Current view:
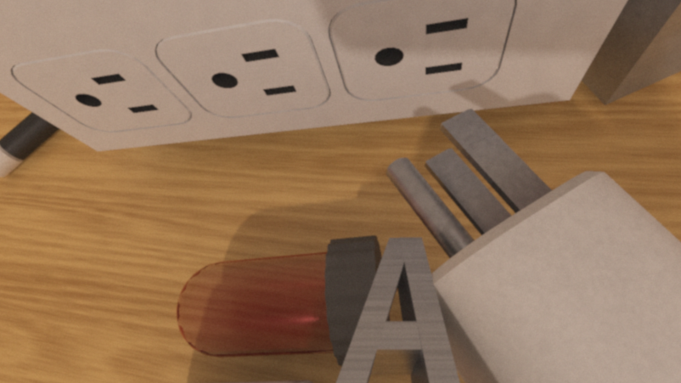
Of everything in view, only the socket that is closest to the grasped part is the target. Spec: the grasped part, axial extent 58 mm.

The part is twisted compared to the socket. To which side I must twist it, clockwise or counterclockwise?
Counterclockwise
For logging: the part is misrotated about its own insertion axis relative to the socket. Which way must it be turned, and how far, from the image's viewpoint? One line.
counterclockwise 14 degrees
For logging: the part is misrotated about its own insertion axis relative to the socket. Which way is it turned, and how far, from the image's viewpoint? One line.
clockwise 14 degrees
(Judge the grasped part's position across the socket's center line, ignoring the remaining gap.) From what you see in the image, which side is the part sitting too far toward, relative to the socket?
The left
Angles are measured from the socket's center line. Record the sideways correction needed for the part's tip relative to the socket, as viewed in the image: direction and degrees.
Right, 31°
